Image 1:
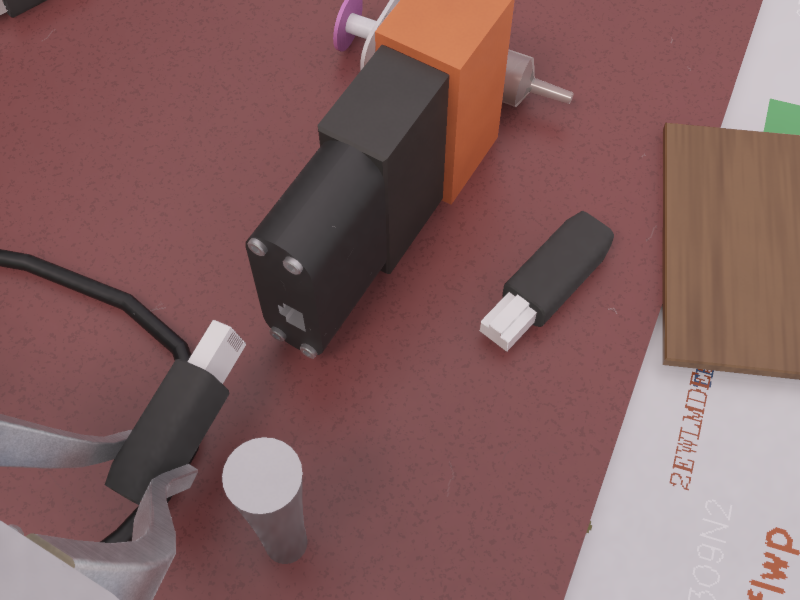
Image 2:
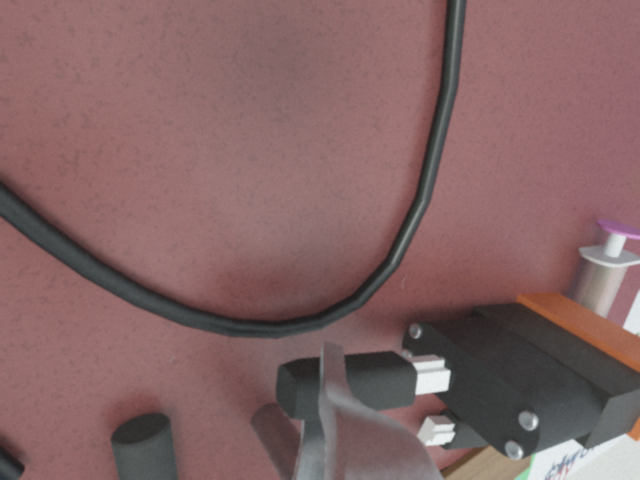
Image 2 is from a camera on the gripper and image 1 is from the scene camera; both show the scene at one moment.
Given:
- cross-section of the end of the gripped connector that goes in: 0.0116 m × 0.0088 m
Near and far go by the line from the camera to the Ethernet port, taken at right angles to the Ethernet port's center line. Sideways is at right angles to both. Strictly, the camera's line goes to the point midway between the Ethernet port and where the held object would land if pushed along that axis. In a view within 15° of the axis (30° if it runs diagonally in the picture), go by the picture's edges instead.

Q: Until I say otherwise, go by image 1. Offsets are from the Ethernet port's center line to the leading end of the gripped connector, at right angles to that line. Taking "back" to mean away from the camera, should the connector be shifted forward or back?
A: back
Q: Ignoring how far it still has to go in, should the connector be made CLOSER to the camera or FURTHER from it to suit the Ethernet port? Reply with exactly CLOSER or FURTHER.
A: FURTHER
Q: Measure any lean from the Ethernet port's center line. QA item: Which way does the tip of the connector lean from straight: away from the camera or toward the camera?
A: The tip leans 6° toward the camera.
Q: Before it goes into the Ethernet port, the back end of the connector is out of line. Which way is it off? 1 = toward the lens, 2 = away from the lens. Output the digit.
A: 2
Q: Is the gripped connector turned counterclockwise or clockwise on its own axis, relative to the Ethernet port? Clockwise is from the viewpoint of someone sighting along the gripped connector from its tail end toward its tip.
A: counterclockwise
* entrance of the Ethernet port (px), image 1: (294, 317)
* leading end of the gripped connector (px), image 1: (230, 331)
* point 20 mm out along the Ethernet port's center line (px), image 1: (257, 368)
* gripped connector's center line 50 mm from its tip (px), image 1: (139, 481)
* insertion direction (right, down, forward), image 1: [0.51, -0.75, 0.41]
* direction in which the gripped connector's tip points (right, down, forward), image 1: [0.46, -0.83, 0.31]
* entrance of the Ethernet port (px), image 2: (441, 373)
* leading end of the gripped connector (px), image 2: (437, 373)
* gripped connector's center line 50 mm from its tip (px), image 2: (302, 389)
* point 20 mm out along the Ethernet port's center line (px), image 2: (403, 380)
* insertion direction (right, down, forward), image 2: [0.82, 0.03, 0.58]
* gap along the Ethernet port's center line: 18 mm
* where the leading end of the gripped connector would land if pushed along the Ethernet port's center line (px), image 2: (470, 367)
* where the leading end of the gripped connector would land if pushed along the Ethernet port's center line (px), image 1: (263, 287)
